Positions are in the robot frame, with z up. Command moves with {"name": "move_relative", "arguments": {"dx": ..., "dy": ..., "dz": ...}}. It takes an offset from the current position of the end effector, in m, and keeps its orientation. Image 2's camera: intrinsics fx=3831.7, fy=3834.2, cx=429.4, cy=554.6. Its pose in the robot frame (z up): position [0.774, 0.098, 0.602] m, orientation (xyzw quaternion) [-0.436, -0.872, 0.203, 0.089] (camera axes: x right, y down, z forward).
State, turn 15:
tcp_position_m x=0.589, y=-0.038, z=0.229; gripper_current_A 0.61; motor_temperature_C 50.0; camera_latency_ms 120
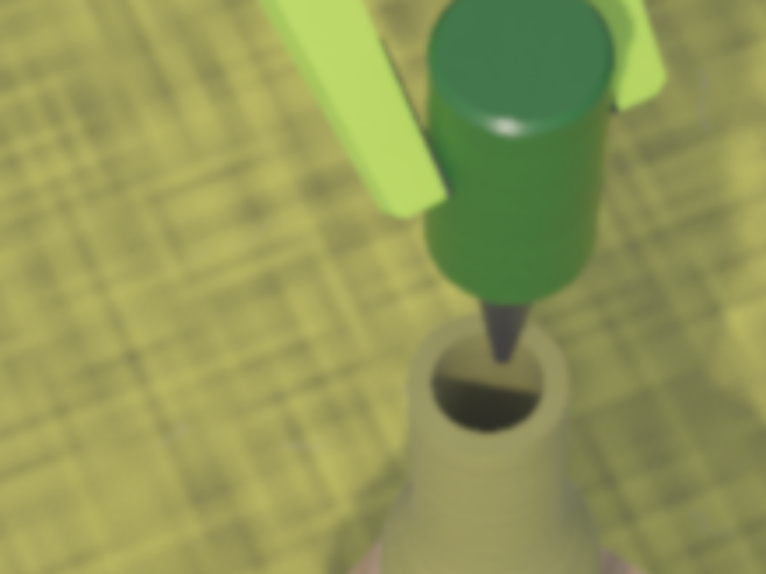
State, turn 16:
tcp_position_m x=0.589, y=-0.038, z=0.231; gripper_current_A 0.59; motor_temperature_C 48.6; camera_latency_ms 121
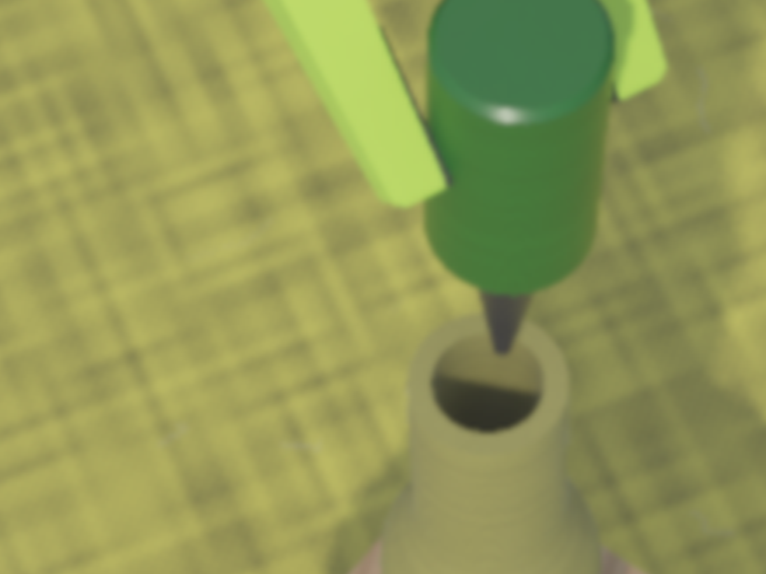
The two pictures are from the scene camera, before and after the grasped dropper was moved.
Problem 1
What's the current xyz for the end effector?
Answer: x=0.589, y=-0.038, z=0.231

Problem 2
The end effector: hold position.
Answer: {"name": "move_relative", "arguments": {"dx": 0.000, "dy": 0.000, "dz": 0.000}}

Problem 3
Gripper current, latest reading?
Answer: 0.59 A

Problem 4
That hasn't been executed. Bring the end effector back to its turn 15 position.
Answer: {"name": "move_relative", "arguments": {"dx": 0.000, "dy": 0.000, "dz": -0.002}}
